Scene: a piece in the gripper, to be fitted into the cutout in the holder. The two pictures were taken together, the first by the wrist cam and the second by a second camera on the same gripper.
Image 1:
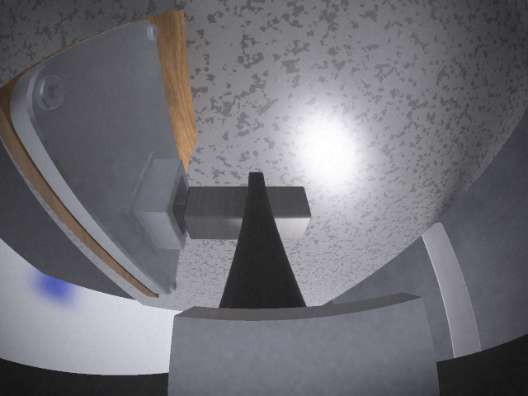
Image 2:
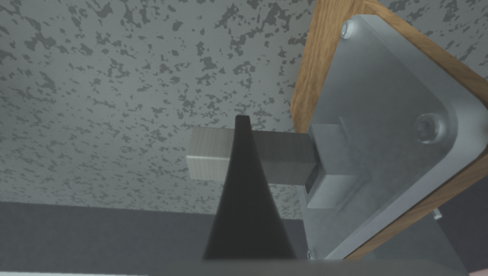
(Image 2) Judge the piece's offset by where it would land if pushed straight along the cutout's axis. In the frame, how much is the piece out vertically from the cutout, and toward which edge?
2.4 mm, toward the top edge

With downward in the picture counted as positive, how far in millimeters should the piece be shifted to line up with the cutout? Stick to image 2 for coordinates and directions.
+2.4 mm

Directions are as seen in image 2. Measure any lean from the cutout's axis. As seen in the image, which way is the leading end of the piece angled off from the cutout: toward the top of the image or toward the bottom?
bottom

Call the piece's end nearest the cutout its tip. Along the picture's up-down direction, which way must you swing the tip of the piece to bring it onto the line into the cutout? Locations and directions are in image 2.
Upward

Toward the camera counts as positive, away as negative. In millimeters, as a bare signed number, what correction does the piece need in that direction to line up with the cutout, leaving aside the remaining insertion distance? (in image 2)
-3.5
